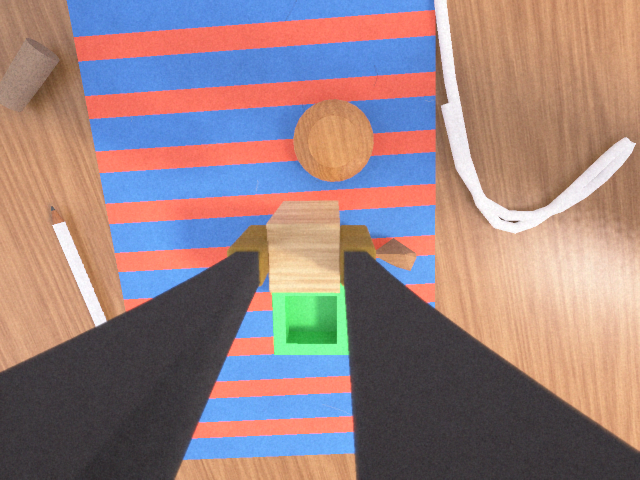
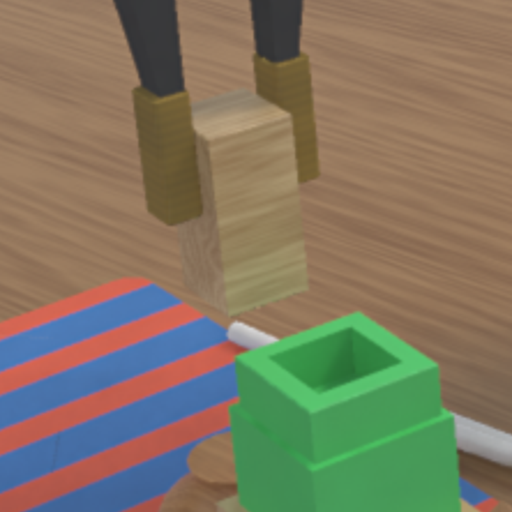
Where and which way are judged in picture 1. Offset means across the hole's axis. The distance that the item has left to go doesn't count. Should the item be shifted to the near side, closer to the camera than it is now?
No
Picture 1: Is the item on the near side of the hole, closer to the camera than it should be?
Yes
